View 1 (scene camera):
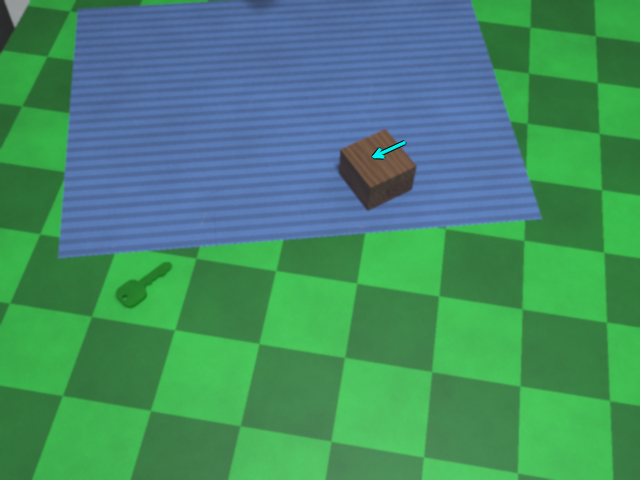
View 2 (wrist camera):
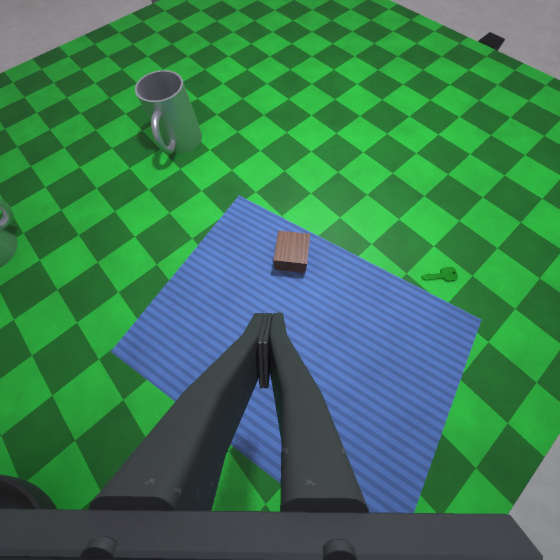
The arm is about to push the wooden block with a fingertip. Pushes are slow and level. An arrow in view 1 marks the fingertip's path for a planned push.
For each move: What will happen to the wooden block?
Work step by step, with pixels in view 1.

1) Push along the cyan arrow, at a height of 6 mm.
Center of mass: (376, 169)
Path: (404, 142) to (374, 156)
Looking along the push, its line passes 18 mm right of the center of mass.
Pushing on the right turns it counterclockwise.
Answer: It slides, and turns counterclockwise by about 30° (seen from above).
